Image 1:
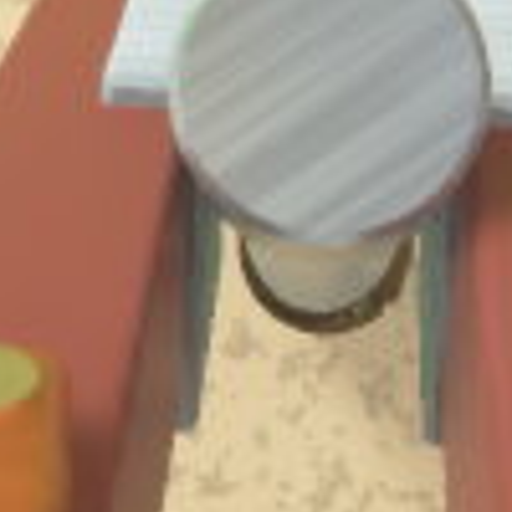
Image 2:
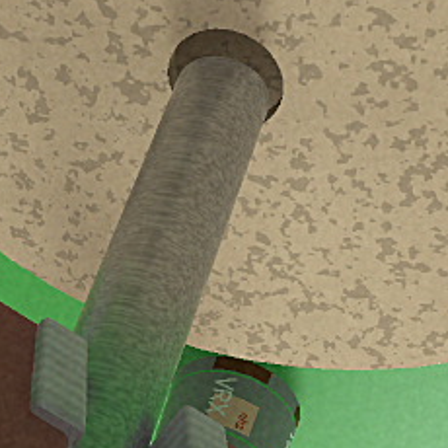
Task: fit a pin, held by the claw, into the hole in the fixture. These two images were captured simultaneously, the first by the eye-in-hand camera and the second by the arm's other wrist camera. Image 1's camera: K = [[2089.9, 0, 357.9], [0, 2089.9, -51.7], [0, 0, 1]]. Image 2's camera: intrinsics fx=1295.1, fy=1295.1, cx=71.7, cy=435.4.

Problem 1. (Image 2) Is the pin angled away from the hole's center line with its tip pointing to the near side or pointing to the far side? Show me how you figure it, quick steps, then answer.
Tip at (222, 95)
50 mm back along its center line: (100, 413)
If it were straight, that would be at (91, 385)
The difference has a component of 23.4 px to the far side
At about 5.84 px/mm, that's 23.4 / 5.84 = 4.0 mm
Its back end leans asin(4.0 / 50) = 5° that way, so its tip points to the near side
So: near side
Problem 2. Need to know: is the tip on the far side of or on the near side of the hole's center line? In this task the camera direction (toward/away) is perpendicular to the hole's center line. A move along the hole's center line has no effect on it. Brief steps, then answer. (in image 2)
Tip at (222, 95), hole at (224, 81)
Gap along the axis ≈ 1.8 mm
Pushed straight in, it lands at (226, 86)
Its miss has a component of 4.0 px to the far side
Scale that way ≈ 6.55 px/mm
Offset = 4.0 / 6.55 = 0.6 mm
So: far side
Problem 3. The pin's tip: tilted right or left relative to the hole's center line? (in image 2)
left
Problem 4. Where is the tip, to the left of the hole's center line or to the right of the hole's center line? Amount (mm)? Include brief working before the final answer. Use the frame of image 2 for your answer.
Tip at (222, 95), hole at (224, 81)
Gap along the axis ≈ 1.8 mm
Pushed straight in, it lands at (226, 86)
Its miss has a component of 3.5 px right
Scale that way ≈ 8.0 px/mm
Offset = 3.5 / 8.0 = 0.4 mm
So: 0.4 mm right
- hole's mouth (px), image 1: (326, 245)
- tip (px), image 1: (321, 239)
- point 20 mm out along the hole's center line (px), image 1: (343, 242)
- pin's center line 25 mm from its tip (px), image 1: (322, 210)
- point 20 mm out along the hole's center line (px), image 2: (178, 182)
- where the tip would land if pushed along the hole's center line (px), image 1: (319, 239)
